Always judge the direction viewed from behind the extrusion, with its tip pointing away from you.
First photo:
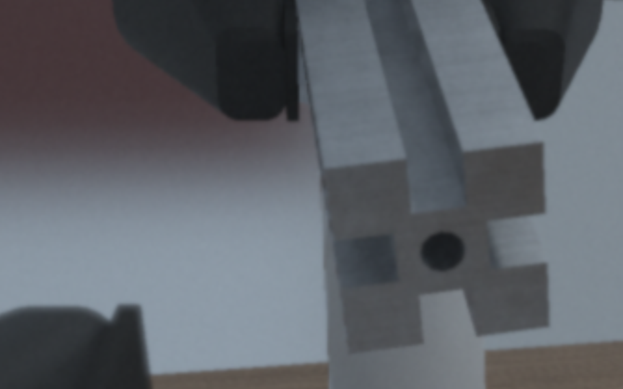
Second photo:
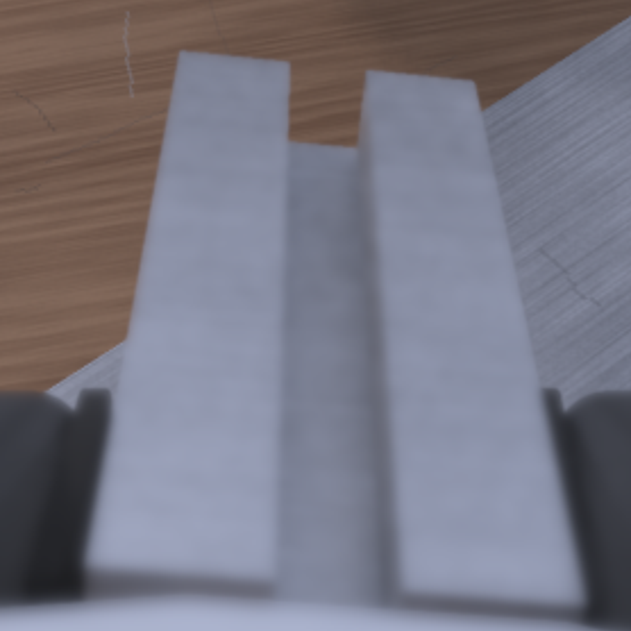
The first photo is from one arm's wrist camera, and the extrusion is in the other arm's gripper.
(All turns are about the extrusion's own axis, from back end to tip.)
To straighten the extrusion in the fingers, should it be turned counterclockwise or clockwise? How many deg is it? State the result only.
7° counterclockwise
